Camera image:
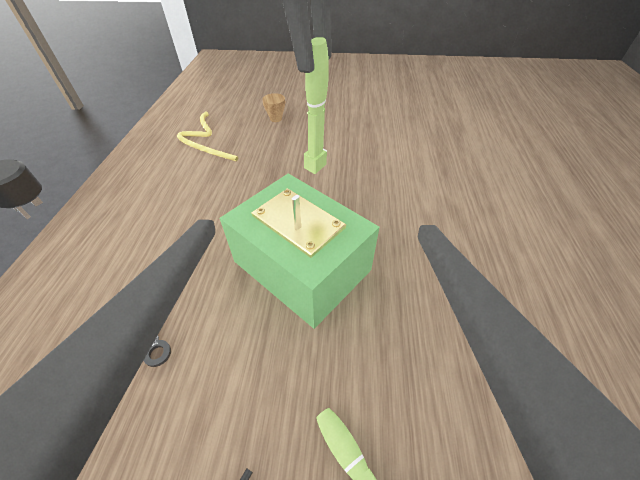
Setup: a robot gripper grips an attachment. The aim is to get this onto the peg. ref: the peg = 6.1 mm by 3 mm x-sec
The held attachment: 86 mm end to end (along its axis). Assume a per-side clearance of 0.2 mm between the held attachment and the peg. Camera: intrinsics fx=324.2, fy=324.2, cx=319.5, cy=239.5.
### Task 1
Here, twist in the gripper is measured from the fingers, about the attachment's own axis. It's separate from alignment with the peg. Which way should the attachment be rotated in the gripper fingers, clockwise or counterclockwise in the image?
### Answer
Counterclockwise
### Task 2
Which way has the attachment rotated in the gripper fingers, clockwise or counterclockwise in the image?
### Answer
Clockwise
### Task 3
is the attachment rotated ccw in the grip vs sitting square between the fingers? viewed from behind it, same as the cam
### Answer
no
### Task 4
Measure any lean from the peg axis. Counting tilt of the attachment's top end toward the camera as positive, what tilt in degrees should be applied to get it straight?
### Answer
-6°
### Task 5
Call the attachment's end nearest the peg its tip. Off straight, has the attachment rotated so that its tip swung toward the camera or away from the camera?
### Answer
Away from the camera
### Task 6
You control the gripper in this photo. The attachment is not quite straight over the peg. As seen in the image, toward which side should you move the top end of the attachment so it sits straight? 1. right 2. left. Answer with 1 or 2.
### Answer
2
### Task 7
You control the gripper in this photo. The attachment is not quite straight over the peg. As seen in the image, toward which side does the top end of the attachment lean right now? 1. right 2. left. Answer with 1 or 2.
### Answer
1
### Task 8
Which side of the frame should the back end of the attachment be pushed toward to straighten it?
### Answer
Left
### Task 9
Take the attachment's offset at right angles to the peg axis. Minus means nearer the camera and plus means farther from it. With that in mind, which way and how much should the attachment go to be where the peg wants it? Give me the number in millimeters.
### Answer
-30.8 mm
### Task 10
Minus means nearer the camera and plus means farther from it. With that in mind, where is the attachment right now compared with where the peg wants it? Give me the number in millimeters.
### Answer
+30.8 mm
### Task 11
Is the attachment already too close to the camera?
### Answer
No
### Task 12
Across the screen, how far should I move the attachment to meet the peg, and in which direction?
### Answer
15.1 mm to the left
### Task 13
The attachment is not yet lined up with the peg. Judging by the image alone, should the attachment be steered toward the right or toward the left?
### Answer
Toward the left
